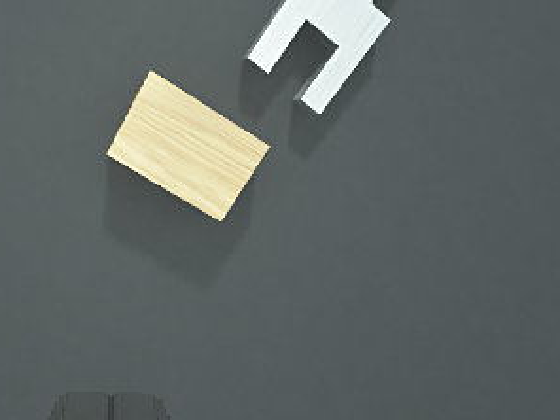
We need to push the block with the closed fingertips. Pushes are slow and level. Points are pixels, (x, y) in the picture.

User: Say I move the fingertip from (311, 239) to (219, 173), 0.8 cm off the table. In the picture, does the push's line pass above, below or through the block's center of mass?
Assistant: Through it

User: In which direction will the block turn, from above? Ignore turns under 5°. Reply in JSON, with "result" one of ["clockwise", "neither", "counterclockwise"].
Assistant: {"result": "neither"}
